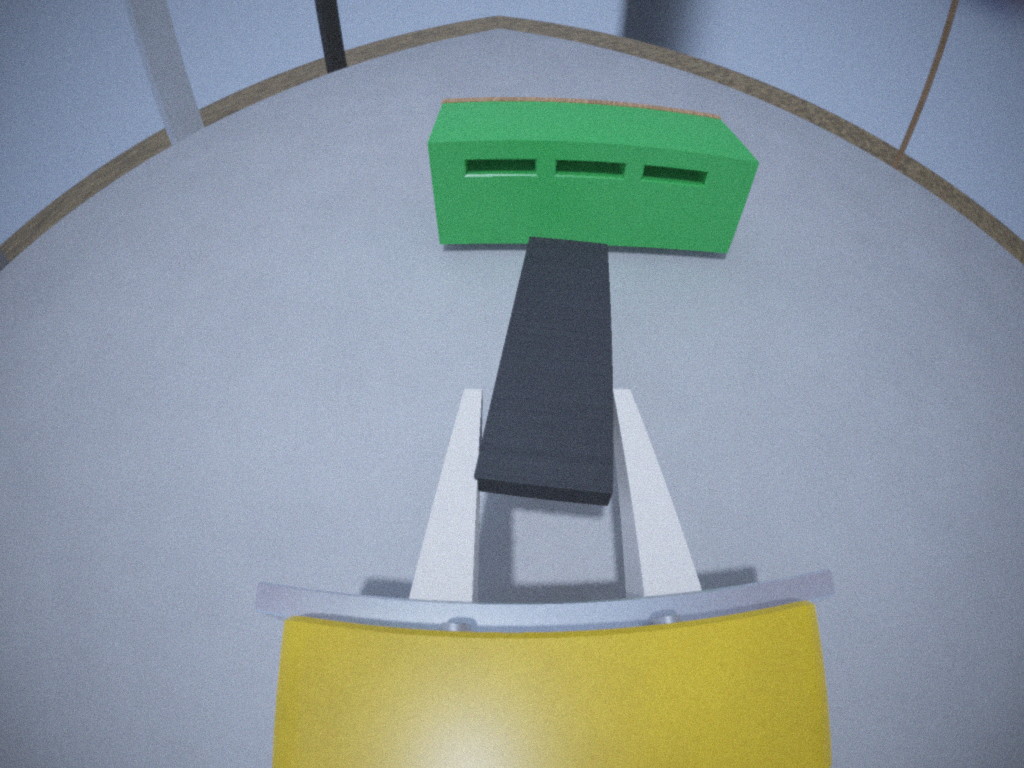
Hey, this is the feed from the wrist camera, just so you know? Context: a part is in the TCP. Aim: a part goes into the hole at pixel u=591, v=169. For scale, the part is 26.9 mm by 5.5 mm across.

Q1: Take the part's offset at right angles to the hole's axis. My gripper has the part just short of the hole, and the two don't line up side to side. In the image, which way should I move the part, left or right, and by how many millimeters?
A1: Right, 14.6 mm
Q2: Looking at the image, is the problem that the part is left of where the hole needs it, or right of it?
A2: It's left of it.
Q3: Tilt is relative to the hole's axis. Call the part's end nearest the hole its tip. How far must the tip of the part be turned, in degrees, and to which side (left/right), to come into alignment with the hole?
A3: 6 degrees, left
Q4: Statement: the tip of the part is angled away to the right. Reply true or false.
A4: true
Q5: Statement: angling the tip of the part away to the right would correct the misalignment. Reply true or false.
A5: false
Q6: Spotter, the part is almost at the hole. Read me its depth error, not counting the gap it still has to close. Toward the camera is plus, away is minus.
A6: -6.0 mm
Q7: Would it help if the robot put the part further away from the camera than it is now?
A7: No
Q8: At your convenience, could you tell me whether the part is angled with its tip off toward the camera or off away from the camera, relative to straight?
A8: Away
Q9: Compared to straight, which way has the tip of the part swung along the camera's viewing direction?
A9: Away from the camera
